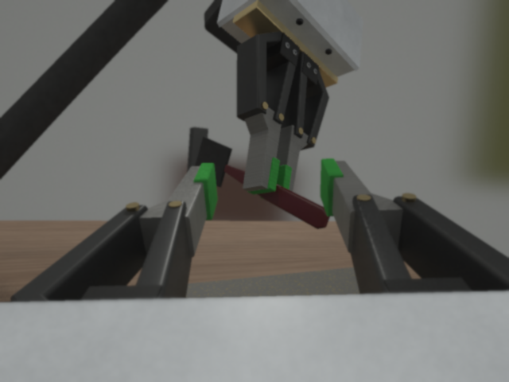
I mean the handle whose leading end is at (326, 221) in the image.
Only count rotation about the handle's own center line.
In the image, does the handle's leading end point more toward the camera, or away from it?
Toward
